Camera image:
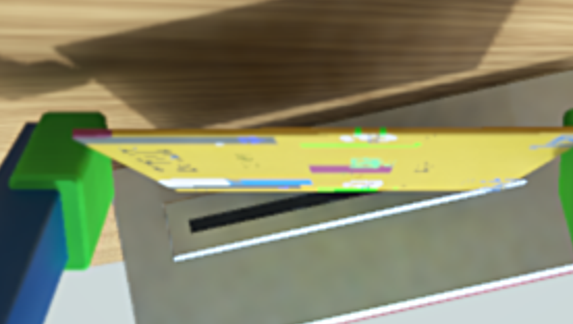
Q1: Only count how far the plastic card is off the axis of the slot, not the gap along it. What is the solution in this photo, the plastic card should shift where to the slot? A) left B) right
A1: B

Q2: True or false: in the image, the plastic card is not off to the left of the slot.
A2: False

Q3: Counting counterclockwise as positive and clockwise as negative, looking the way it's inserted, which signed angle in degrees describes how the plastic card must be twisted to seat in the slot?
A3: 12°

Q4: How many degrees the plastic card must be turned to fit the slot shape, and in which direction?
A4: 12° counterclockwise

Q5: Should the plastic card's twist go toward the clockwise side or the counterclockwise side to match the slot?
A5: counterclockwise
